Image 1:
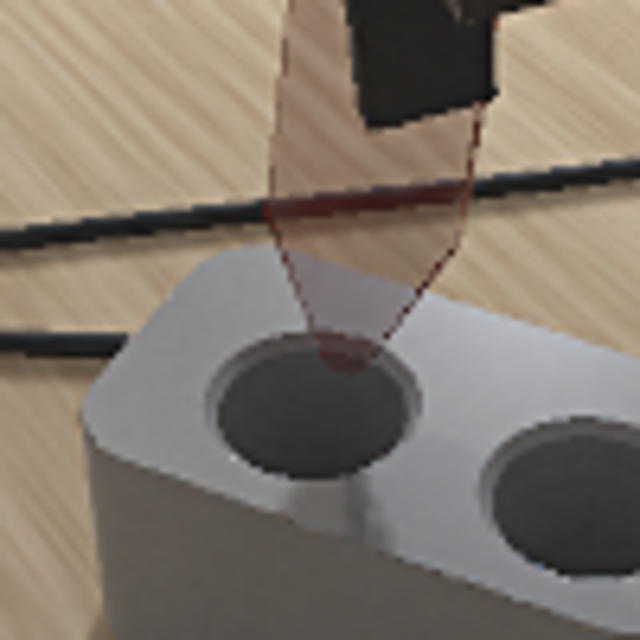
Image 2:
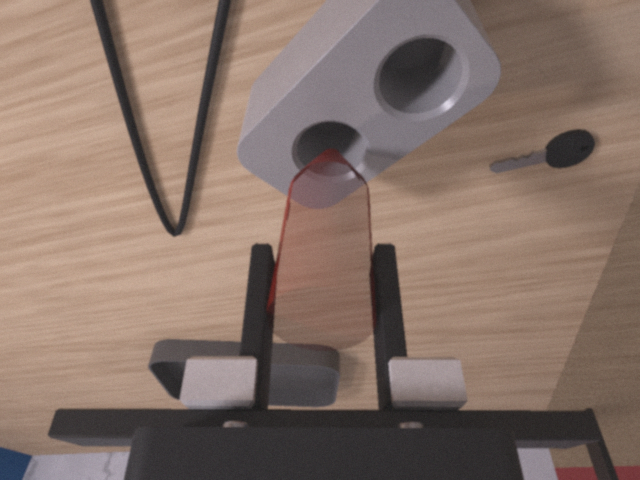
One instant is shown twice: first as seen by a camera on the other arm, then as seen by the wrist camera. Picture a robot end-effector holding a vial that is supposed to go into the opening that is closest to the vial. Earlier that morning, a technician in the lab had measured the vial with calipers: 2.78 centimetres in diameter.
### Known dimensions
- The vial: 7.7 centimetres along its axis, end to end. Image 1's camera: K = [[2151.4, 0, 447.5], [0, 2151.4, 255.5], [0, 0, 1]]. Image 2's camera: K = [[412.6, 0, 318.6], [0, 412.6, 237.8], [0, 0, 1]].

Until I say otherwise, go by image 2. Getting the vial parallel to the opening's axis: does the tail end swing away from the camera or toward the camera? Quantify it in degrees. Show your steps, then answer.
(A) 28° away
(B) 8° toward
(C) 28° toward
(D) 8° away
If it were straight, the vial would be seen about 40° from end-on
It's seen about 32° from end-on
Its tail end leans 40 - 32 = 8° toward the camera, so its tip points away from the camera
Final answer: D
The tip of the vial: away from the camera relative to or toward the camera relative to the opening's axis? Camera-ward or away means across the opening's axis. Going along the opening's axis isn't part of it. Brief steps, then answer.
Image 2: tip at (331, 156), opening at (331, 153)
Image 1: tip at (345, 358), opening at (313, 402)
Let g be the gap along the axis, d the offset away from image 2's camera, and s the offset to the right in image 2
s ≈ 0.1 mm
In image 2 it looks 0.9 mm out along the axis: 0.64 g + 0.77 d = 0.9
In image 1 it looks 6.4 mm out along the axis: 0.73 g - 0.18 d - 0.66 s = 6.4
Solving: g = 7.6 mm, d = -5.1 mm
Final answer: toward
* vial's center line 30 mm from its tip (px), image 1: (369, 188)
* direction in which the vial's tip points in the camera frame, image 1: [-0.13, 0.81, 0.57]
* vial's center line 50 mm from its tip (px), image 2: (325, 247)
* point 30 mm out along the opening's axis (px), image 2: (330, 207)
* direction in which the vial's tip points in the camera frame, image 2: [0.06, -0.69, 0.72]
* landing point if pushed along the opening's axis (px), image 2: (331, 143)
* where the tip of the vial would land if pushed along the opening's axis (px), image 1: (346, 396)
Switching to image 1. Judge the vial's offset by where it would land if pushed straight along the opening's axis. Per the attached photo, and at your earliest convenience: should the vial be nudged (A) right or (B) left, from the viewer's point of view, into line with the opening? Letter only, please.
B
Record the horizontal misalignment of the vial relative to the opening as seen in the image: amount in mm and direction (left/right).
4.9 mm right
